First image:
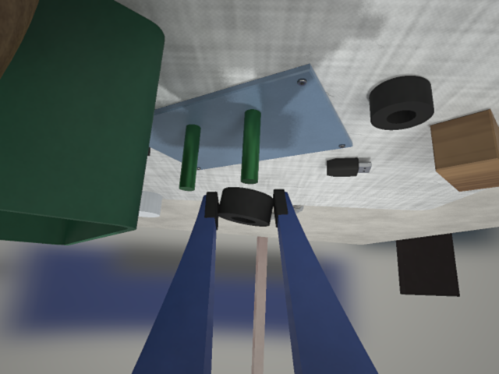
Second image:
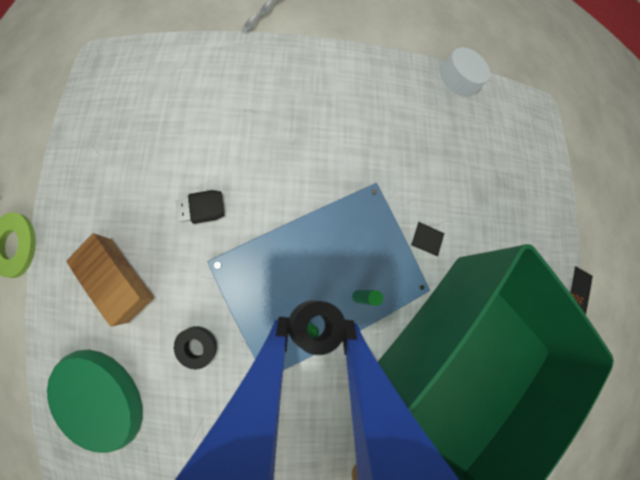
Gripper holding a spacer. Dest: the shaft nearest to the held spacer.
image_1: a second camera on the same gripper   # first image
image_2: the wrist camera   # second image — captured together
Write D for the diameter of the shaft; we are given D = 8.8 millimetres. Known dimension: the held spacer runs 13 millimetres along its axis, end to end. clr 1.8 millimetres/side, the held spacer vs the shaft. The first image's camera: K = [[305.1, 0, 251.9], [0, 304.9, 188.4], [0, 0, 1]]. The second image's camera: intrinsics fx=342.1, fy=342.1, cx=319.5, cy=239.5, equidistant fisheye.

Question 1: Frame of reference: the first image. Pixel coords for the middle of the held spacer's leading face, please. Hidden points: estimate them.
[248, 195]
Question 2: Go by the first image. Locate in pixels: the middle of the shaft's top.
[249, 181]
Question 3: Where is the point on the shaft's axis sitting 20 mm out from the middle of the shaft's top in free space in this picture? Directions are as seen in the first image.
[247, 221]
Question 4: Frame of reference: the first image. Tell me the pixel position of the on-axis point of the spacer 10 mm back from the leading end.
[244, 214]
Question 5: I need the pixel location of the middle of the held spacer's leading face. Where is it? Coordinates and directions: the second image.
[312, 325]
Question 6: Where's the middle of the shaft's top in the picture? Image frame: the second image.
[310, 332]
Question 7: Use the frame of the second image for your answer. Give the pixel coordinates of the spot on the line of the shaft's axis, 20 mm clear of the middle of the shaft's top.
[315, 337]
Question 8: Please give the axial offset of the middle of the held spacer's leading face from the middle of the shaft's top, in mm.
5.8 mm
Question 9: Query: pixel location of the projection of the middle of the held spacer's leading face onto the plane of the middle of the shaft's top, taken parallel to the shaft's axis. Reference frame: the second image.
[311, 324]
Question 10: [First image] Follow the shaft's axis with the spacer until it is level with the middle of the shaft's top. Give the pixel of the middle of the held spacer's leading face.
[249, 184]
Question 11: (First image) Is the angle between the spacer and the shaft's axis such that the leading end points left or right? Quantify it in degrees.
Right, 8°
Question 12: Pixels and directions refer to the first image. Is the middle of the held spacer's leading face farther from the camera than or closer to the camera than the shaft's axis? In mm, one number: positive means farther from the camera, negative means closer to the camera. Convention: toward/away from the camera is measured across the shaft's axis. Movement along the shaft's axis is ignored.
4.4
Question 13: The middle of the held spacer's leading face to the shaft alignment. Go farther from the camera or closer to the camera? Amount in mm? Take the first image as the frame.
Closer, 4.4 mm
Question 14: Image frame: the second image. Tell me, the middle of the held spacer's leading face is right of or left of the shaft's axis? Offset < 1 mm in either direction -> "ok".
ok
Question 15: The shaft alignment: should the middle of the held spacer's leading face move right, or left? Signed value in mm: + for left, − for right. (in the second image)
0.3
